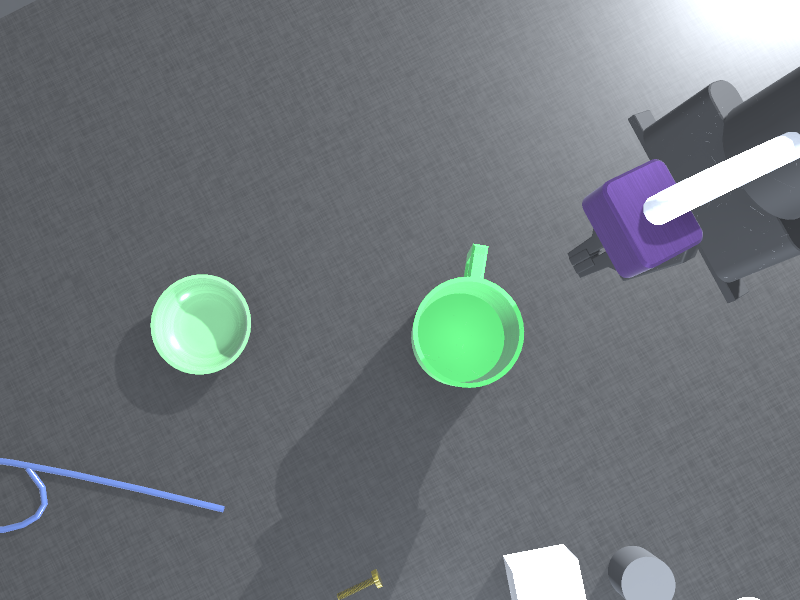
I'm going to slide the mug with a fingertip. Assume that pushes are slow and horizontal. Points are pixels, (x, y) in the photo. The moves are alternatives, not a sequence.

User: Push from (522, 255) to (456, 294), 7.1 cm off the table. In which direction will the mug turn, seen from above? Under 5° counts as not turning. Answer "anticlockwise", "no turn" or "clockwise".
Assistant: anticlockwise

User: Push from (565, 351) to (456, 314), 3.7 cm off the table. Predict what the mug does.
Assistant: It slides, and turns counterclockwise by about 25° (seen from above).

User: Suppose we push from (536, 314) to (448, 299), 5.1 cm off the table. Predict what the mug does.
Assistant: It slides, and turns counterclockwise by about 35° (seen from above).

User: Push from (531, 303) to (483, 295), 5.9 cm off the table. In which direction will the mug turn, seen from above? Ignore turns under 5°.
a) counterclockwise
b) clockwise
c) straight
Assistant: a

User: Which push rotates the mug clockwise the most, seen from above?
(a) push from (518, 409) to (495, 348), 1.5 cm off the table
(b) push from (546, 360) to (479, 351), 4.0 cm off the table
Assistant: (b)
